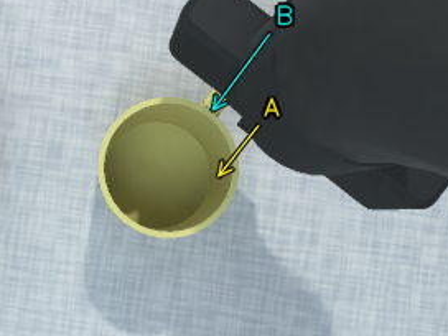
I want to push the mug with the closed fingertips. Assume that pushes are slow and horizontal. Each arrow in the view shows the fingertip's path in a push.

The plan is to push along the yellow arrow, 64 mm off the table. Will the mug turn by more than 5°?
Yes
